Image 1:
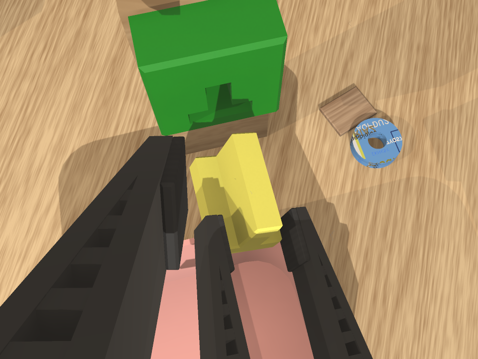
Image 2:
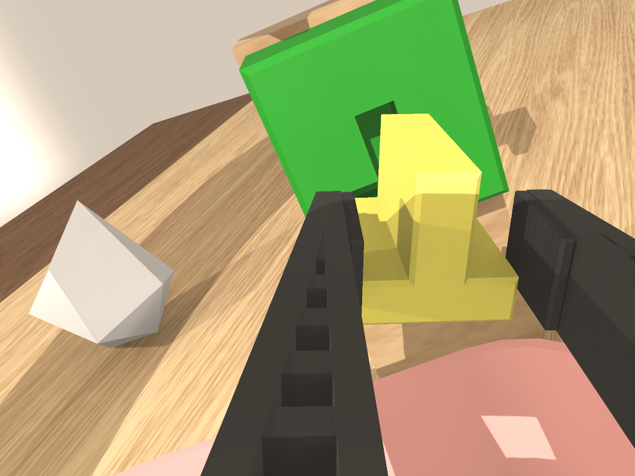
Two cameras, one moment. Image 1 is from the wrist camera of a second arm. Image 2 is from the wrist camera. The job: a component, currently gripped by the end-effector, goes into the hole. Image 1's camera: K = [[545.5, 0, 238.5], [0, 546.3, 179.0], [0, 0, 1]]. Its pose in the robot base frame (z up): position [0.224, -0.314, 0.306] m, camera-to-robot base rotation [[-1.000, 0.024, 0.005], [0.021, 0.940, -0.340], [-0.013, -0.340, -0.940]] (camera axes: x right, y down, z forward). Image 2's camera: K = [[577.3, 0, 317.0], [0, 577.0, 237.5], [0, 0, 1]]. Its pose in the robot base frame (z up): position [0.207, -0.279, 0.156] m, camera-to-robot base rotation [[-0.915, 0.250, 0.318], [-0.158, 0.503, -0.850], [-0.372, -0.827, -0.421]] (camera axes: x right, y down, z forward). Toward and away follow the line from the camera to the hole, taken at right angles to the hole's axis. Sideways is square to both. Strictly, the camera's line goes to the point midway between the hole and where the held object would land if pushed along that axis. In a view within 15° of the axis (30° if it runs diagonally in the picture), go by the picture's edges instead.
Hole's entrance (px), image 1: (219, 102)
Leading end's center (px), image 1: (231, 148)
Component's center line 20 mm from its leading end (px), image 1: (243, 194)
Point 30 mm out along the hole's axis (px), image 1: (236, 167)
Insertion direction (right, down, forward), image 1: [-0.23, -0.91, 0.33]
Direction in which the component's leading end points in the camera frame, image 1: [-0.24, -0.91, 0.33]
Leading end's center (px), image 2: (400, 174)
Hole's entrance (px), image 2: (391, 157)
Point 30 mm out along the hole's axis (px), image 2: (412, 201)
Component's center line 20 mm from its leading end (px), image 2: (418, 209)
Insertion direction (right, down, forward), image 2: [-0.04, -0.44, 0.90]
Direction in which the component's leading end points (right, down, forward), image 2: [-0.05, -0.44, 0.90]
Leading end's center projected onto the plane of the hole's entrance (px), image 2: (385, 144)
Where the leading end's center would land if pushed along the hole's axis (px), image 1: (218, 97)

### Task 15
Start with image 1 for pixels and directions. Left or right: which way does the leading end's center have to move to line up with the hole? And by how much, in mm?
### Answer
0.0 mm

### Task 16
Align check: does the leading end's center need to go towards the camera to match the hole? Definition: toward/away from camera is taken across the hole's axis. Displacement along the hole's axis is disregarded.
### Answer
No

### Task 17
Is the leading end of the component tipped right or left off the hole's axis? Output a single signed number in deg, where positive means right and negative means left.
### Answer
-0.6

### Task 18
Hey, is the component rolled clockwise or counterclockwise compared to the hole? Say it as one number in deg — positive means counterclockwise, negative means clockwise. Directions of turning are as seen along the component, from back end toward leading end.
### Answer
-21.7

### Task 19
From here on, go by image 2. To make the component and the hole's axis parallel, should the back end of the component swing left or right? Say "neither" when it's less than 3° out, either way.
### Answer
neither
